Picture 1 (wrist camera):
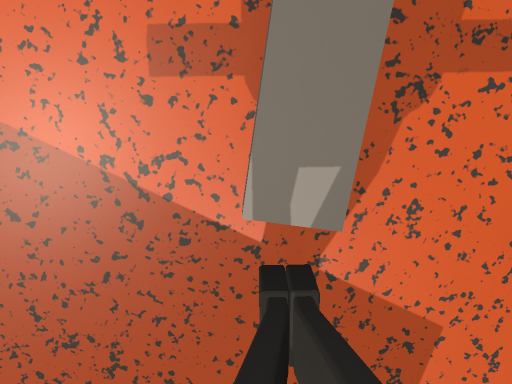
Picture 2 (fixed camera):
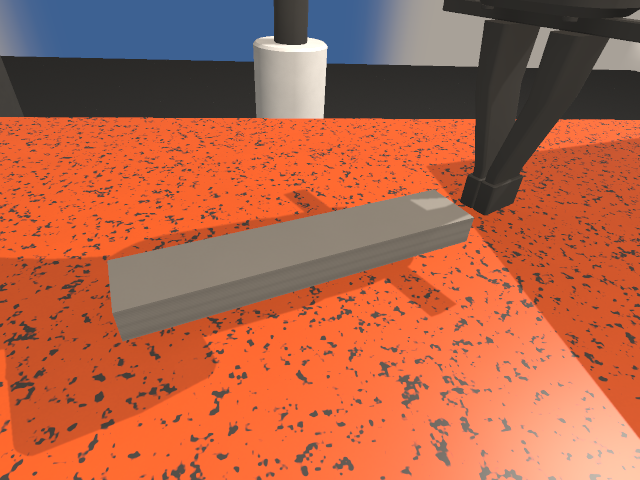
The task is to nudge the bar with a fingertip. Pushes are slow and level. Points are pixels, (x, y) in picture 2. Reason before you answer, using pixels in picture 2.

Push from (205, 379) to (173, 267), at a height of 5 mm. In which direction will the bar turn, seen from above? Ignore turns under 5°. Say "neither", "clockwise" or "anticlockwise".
Center of mass: (310, 249)
Looking along the push, its line passes 54 mm left of the center of mass.
Pushing on the left turns it clockwise.
Answer: clockwise
